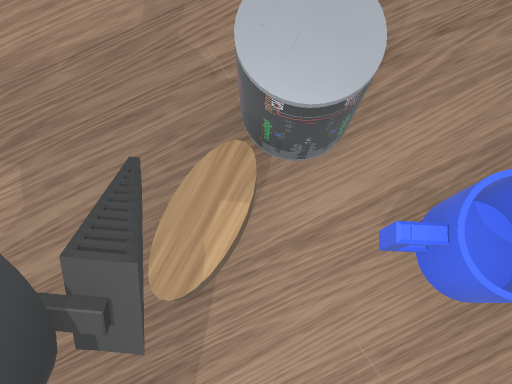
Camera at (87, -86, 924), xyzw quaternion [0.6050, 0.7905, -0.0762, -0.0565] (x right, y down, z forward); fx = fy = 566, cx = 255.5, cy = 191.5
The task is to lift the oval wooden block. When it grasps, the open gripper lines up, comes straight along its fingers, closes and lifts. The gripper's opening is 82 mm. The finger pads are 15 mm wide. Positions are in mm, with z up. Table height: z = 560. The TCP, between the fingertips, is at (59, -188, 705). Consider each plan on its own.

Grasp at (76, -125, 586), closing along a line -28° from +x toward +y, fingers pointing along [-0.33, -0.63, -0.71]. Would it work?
No.

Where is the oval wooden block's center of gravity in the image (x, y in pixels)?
(206, 222)

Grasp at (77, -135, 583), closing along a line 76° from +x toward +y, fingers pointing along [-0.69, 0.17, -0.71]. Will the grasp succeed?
Yes.

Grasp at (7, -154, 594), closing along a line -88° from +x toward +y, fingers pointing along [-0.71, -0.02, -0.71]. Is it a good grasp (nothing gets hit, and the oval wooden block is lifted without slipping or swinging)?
No

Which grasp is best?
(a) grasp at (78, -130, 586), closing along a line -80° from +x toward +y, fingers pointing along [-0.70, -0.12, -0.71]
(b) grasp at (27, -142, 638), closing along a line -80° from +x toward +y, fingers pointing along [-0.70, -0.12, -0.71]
(a)

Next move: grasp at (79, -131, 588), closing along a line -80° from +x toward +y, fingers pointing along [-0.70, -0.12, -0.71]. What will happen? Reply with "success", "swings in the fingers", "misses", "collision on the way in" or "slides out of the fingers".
success

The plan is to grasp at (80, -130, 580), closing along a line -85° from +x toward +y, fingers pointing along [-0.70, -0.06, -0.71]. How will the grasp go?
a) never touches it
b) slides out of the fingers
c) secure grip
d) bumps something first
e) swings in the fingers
c
